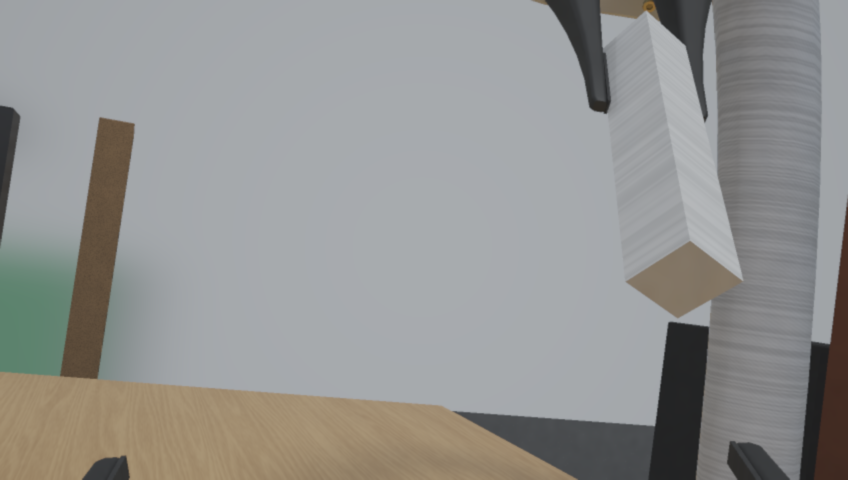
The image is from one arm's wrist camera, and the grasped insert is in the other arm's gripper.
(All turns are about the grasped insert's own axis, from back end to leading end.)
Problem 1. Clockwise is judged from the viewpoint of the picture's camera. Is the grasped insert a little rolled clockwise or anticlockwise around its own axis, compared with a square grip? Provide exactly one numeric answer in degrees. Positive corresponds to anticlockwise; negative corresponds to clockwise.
-32
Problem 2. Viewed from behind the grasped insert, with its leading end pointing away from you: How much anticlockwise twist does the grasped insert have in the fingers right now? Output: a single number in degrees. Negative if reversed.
+32
